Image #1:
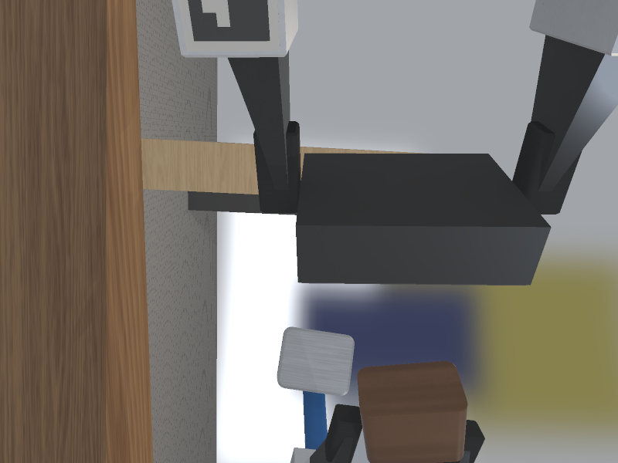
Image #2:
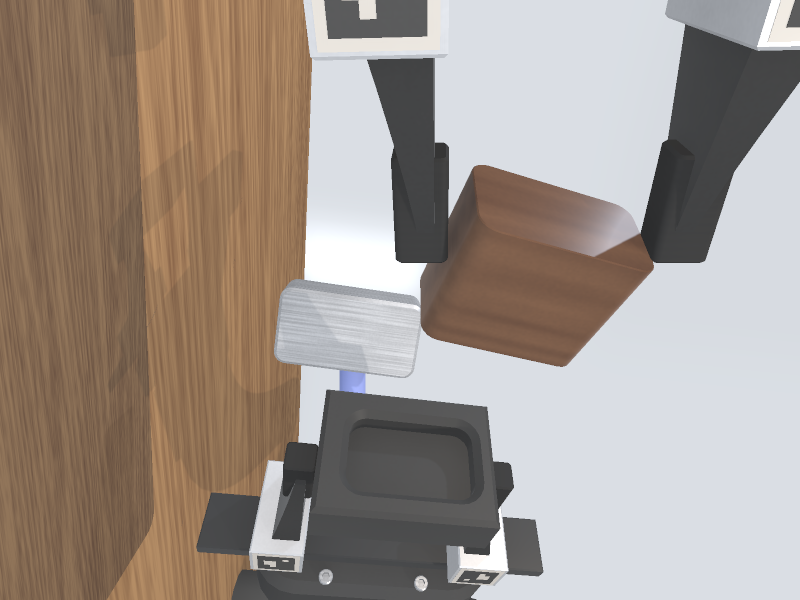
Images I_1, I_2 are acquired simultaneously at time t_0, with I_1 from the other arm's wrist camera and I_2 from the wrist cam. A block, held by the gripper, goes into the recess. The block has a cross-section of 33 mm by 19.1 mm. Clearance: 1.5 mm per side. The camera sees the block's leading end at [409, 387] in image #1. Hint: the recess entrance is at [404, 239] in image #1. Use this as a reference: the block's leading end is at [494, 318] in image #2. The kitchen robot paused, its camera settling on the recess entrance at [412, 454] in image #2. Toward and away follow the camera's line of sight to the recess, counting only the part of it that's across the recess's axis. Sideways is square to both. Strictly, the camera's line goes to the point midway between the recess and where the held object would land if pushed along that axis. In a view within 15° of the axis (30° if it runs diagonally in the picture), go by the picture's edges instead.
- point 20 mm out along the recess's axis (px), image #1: [396, 297]
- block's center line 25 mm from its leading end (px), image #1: [411, 431]
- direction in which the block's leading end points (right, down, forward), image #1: [-0.15, -0.83, -0.54]
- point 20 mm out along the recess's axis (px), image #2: [427, 416]
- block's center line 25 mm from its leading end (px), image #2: [553, 230]
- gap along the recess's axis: 56 mm
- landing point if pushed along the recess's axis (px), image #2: [437, 447]
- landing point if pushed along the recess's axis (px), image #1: [435, 246]
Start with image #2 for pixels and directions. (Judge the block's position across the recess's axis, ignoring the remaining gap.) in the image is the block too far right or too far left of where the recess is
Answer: too far right
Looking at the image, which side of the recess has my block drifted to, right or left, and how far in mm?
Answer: Right, 6 mm
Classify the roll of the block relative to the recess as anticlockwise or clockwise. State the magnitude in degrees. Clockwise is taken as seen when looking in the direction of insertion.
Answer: 0°
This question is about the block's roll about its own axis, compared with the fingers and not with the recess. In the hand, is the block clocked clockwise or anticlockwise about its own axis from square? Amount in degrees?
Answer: anticlockwise, 2°
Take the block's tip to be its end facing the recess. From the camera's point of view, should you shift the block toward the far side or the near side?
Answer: The near side
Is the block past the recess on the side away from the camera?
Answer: Yes
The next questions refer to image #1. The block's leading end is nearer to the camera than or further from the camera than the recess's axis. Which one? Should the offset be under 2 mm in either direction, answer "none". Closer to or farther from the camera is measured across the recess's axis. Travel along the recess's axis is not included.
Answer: none
